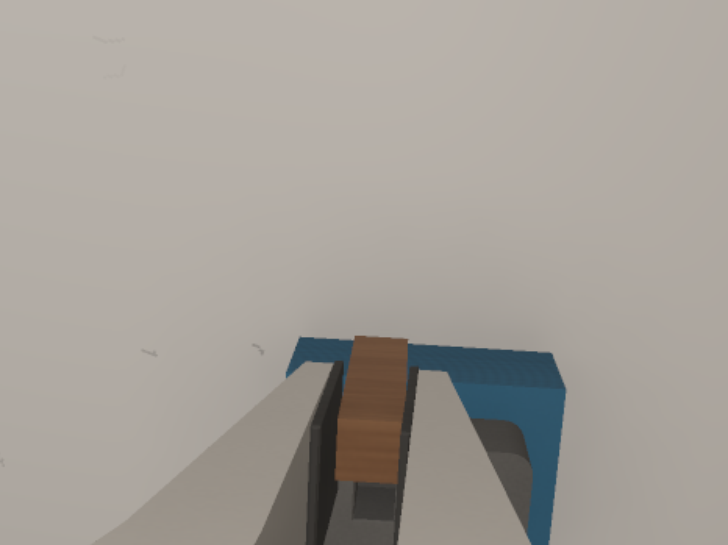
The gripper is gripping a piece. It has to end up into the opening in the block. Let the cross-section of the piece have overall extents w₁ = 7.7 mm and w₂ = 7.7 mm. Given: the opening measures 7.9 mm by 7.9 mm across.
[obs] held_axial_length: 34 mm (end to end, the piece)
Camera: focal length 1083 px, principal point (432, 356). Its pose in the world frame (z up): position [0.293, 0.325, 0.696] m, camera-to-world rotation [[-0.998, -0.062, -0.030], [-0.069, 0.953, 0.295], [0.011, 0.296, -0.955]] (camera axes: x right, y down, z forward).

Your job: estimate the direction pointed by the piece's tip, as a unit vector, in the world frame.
[0.00, 0.00, -1.00]

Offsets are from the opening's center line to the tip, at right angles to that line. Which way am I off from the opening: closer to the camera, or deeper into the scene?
Closer to the camera.

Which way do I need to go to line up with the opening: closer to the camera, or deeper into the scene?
Deeper into the scene.

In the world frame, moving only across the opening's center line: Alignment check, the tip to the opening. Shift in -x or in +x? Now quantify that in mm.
+x, 0.3 mm

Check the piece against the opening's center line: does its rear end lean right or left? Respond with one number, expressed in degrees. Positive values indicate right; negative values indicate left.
0.0

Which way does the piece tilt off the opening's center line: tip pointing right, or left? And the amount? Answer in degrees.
0.0°

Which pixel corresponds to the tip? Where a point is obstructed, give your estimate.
(380, 362)

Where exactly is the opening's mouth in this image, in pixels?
(374, 502)

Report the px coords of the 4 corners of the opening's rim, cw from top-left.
(355, 482), (396, 485), (393, 522), (353, 519)

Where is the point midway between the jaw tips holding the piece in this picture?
(373, 429)

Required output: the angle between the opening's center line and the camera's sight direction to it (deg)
25.0°

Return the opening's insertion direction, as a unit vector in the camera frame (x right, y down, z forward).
[-0.01, -0.30, 0.96]

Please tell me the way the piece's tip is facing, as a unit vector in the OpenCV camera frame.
[-0.01, -0.30, 0.96]

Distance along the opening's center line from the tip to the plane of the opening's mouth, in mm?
43.8 mm

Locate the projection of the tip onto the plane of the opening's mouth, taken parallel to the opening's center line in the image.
(388, 290)
